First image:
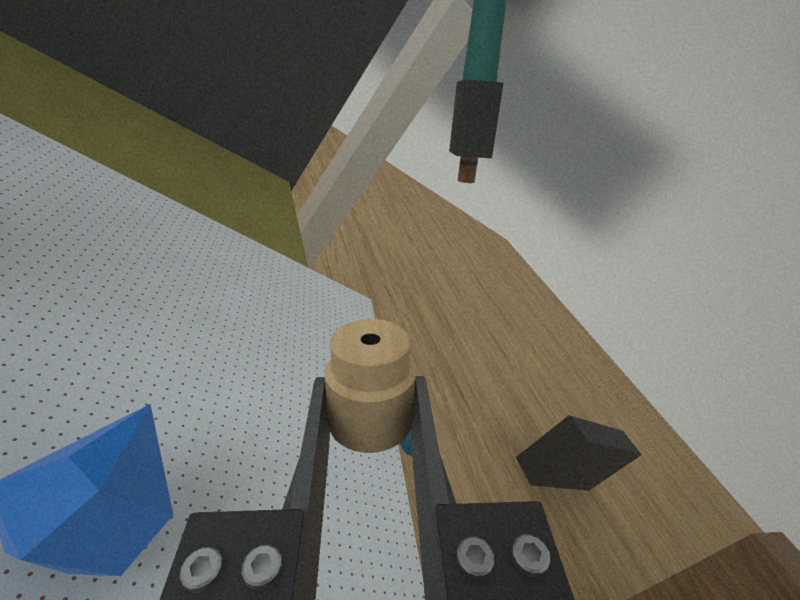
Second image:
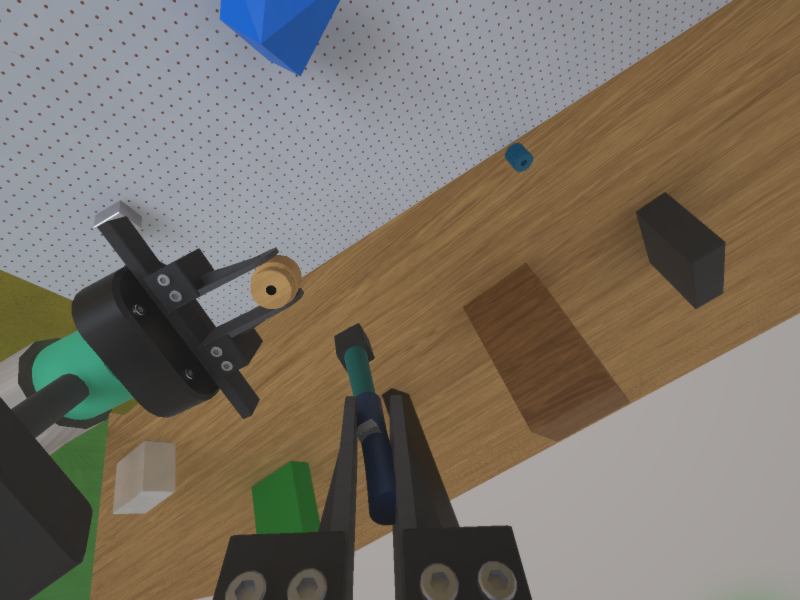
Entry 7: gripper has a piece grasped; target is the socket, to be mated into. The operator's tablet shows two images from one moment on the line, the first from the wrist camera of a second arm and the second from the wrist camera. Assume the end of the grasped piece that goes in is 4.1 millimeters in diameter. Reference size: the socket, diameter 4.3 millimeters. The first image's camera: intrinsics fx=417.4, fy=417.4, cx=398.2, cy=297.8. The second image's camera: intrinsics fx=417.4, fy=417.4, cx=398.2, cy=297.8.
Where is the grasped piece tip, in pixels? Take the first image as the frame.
x=466, y=181
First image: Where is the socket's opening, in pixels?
x=370, y=339
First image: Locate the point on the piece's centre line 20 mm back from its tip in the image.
x=478, y=84
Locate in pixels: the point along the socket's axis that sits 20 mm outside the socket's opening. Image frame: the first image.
x=370, y=249
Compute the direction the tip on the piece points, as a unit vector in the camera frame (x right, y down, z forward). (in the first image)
[-0.07, 0.90, 0.42]
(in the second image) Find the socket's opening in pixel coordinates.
x=271, y=290
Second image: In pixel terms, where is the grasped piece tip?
x=350, y=332
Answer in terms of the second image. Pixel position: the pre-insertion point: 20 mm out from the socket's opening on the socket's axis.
x=261, y=306
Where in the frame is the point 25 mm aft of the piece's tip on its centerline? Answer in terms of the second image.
x=357, y=362
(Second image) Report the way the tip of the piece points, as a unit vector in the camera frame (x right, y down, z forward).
[-0.19, -0.30, 0.93]
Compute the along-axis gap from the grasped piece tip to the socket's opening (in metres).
0.0269
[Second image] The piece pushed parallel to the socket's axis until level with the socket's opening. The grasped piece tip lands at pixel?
x=350, y=307
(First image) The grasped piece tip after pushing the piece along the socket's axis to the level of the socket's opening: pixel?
x=454, y=285
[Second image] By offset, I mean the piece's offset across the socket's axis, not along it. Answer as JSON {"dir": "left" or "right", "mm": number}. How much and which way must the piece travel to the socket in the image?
{"dir": "left", "mm": 32.8}
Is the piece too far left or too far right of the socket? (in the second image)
right
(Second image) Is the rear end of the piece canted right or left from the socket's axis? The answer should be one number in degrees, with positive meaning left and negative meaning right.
-4
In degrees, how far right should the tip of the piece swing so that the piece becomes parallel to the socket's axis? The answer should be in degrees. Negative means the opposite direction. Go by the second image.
4
